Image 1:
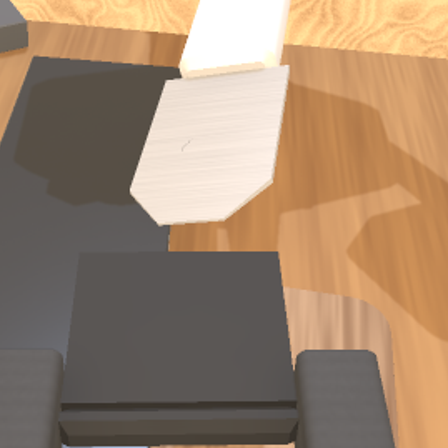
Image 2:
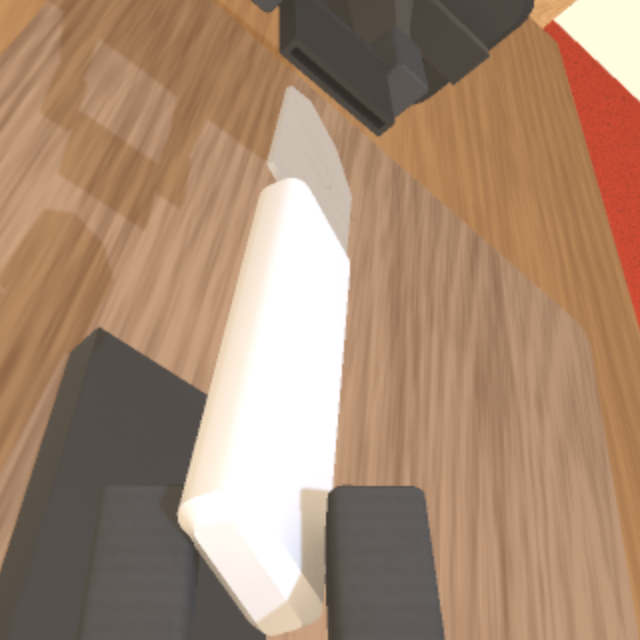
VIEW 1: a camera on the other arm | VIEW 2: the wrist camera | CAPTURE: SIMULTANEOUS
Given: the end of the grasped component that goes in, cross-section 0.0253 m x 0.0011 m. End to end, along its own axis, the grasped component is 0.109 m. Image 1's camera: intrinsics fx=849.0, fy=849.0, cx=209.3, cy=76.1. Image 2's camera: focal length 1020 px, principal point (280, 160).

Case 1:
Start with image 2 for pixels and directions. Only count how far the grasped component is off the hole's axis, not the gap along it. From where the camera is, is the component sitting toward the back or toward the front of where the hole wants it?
back
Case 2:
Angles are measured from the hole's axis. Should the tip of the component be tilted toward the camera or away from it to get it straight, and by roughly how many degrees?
Toward the camera, 10°
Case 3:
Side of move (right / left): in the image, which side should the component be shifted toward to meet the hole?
Right
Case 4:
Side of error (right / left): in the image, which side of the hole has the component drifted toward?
Left
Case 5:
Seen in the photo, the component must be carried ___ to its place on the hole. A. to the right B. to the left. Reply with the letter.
A
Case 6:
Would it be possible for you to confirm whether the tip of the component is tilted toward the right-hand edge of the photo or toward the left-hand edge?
It is tilted toward the right-hand edge.
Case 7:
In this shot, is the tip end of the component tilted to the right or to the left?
It's tilted to the right.
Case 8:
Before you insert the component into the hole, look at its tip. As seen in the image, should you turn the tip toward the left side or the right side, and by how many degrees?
The left side, 5 degrees
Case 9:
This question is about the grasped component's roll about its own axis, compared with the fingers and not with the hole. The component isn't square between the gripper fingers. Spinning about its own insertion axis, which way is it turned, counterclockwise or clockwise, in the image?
counterclockwise
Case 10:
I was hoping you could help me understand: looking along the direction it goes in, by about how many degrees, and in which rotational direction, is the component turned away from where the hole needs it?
18° clockwise
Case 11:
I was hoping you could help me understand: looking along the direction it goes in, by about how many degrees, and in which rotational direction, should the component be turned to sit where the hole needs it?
18° counterclockwise
